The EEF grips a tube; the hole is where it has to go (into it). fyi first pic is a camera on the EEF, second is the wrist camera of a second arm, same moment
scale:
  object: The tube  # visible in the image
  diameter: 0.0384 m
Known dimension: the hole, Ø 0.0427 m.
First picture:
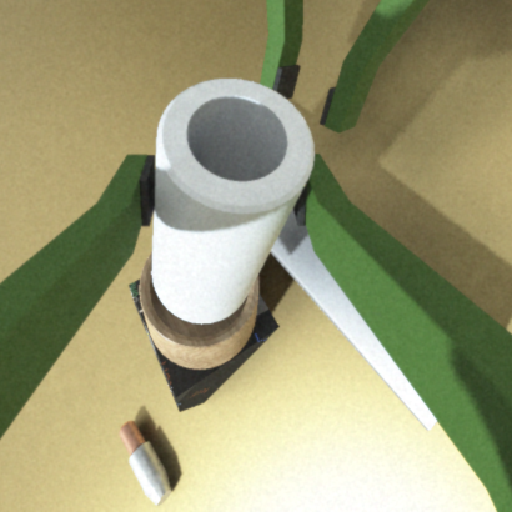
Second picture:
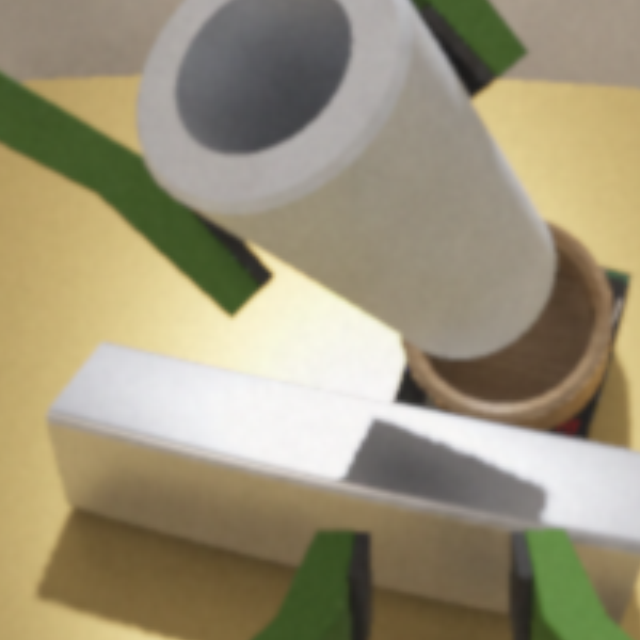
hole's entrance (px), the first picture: (199, 280)
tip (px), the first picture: (202, 267)
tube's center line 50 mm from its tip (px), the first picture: (218, 207)
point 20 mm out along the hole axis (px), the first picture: (197, 258)
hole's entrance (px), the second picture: (503, 313)
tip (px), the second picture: (464, 267)
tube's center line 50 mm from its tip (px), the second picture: (375, 178)
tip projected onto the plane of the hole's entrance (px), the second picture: (477, 302)
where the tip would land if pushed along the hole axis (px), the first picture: (204, 295)

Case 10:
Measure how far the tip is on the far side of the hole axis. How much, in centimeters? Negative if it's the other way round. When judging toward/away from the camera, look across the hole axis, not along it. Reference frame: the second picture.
0.5

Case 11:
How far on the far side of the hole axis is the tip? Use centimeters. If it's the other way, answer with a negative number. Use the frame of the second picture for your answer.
0.5

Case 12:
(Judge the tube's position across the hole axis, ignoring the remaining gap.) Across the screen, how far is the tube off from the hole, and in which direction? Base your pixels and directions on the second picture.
5 mm to the left

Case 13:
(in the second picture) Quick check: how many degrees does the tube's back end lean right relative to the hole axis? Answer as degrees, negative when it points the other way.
-9

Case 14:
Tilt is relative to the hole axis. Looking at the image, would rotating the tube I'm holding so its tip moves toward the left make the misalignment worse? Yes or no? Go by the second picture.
No
